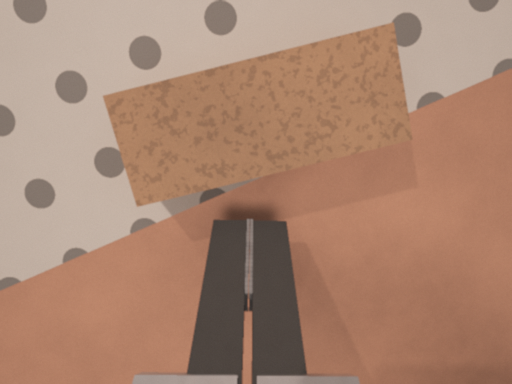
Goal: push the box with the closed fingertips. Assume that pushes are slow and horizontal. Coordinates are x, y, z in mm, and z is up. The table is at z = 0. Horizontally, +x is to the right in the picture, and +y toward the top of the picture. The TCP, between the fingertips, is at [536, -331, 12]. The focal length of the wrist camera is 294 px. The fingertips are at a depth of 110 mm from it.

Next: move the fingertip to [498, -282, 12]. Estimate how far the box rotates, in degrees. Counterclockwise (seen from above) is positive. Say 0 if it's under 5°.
-40

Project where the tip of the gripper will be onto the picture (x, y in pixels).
[138, 90]

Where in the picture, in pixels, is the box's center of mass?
[259, 121]

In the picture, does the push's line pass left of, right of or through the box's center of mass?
Left of it

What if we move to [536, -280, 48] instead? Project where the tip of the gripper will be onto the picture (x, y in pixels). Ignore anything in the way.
[248, 52]

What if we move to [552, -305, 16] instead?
[293, 158]
